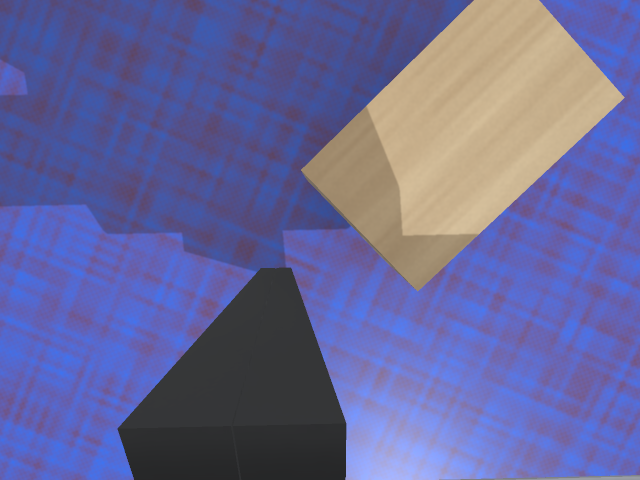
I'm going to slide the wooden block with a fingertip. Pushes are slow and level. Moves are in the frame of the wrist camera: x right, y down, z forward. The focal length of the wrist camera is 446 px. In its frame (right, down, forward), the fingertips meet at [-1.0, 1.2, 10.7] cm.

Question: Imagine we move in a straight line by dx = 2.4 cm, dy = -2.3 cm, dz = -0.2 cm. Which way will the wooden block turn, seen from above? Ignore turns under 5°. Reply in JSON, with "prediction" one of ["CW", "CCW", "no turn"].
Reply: {"prediction": "no turn"}

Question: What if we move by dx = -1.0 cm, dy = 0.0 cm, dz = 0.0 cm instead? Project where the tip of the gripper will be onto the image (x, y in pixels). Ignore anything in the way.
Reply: [237, 291]
